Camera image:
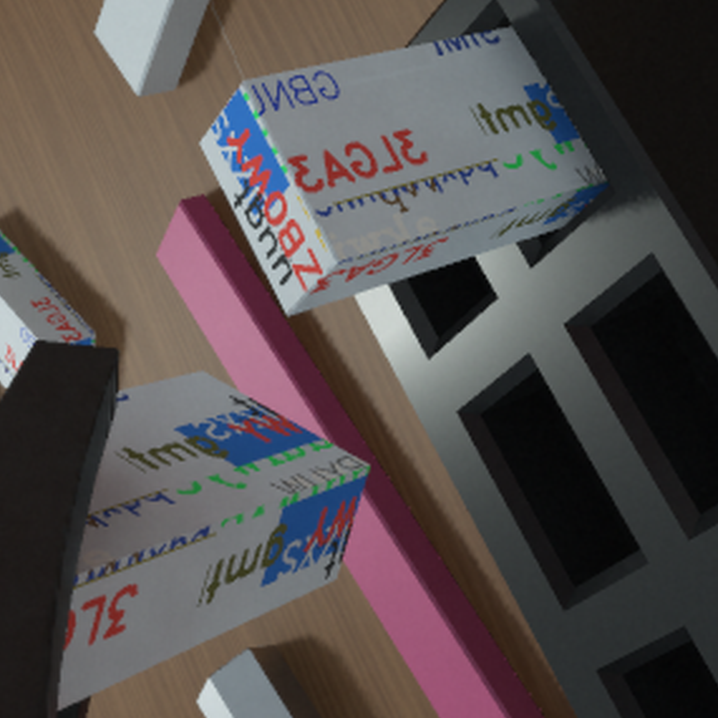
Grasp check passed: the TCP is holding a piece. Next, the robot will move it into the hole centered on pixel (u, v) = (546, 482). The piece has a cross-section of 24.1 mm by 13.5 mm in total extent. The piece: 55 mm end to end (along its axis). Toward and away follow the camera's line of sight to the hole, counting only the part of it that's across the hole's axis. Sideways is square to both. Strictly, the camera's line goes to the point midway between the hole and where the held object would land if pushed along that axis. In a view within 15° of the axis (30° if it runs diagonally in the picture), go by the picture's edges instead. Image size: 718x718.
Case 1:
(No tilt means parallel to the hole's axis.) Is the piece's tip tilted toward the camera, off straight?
No.
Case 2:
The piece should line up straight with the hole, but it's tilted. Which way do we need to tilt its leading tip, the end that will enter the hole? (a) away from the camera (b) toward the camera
b
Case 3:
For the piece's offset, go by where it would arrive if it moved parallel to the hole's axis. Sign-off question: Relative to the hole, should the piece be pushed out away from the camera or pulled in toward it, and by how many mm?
Out away from the camera, 13.8 mm
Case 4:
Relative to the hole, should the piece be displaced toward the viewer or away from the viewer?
Away from the viewer
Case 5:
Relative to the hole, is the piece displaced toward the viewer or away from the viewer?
Toward the viewer
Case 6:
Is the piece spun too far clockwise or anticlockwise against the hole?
anticlockwise
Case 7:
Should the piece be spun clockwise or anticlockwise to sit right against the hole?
clockwise
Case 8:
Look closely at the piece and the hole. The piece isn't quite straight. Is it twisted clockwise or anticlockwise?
anticlockwise
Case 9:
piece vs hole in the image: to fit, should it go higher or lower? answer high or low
low
